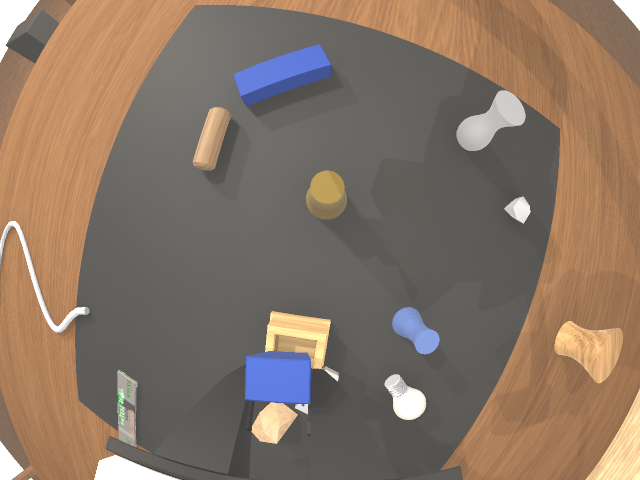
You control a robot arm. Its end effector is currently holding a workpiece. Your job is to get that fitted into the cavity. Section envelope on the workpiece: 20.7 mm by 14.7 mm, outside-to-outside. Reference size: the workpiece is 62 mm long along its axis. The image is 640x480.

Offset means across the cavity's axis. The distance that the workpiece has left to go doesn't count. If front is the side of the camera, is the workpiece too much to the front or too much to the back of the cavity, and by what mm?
Too much to the back, 5.2 mm.

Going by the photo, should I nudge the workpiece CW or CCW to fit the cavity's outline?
Nudge it 6.4° CW.

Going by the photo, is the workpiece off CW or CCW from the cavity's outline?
It's off 6.4° CCW.

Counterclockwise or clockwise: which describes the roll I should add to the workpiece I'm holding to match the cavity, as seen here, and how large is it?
Clockwise, 6.4°.

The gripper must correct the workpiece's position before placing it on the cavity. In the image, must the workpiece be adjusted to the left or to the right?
To the right

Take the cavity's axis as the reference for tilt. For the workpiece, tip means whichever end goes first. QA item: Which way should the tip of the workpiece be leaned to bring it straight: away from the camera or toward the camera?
The tip should be leaned 22.4° toward the camera.

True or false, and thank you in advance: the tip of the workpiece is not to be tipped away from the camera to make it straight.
True
